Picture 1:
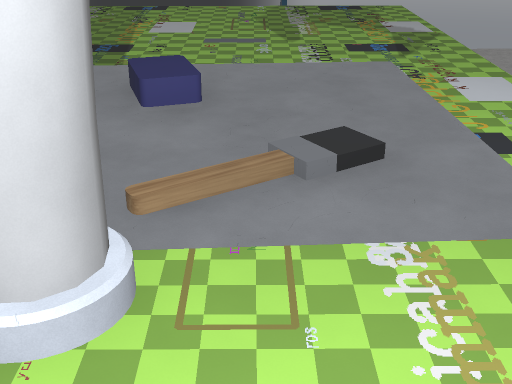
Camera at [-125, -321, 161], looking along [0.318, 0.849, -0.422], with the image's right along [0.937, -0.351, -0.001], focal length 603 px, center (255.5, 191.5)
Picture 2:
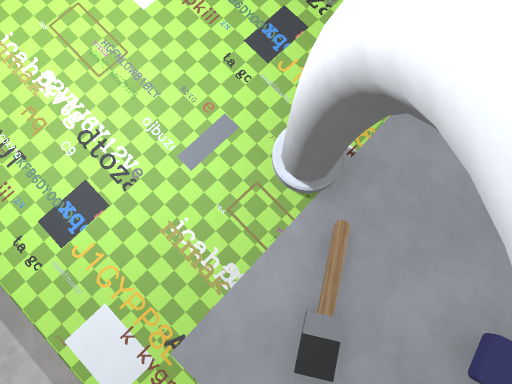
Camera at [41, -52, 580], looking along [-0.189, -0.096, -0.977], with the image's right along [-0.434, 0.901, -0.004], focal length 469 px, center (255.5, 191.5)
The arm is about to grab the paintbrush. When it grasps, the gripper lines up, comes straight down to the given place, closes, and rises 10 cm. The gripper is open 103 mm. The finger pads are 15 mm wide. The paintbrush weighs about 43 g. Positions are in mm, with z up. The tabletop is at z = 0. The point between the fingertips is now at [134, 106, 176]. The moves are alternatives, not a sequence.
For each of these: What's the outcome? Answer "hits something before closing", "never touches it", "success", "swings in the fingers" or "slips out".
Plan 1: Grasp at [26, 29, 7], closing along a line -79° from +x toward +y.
success
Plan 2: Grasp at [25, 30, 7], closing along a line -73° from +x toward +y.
success
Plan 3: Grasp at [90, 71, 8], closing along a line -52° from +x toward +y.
slips out
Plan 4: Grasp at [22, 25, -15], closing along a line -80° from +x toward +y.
hits something before closing
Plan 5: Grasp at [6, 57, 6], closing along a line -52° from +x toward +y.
hits something before closing
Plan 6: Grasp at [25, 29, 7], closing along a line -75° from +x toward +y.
success
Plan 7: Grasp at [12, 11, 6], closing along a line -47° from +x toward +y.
success
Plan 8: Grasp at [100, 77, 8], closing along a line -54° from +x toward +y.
never touches it
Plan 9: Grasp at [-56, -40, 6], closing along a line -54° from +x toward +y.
hits something before closing
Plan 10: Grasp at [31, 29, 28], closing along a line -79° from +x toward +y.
never touches it
